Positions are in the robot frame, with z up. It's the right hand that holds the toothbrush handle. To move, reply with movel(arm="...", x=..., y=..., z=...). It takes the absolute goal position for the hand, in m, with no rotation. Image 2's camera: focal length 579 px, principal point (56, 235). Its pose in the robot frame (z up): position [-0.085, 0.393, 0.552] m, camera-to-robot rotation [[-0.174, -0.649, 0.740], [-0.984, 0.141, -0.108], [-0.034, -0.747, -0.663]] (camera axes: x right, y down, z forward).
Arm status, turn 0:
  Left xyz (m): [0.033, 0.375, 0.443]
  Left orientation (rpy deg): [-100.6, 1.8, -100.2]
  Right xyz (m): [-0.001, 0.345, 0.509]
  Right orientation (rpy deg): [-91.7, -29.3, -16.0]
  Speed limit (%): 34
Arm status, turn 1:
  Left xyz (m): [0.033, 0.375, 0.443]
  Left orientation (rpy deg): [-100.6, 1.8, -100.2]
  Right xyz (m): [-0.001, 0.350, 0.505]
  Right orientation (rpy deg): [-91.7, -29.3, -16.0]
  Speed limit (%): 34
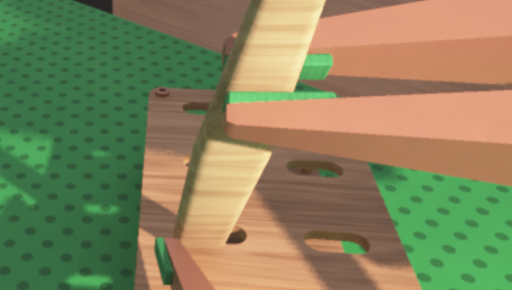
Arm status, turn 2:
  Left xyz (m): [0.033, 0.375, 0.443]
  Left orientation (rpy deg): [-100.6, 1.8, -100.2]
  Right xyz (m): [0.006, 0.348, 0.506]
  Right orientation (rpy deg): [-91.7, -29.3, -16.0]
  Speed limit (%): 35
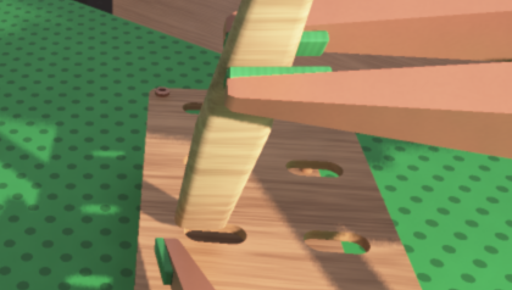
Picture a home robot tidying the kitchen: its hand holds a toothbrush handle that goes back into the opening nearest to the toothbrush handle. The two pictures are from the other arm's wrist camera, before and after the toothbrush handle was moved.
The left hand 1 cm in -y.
movel(arm="left", x=0.033, y=0.365, z=0.443)
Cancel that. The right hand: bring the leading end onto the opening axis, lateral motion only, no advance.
movel(arm="right", x=0.004, y=0.343, z=0.506)
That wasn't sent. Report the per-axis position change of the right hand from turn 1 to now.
[0.007, -0.002, 0.001]
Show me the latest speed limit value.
35%
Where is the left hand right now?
[0.033, 0.375, 0.443]
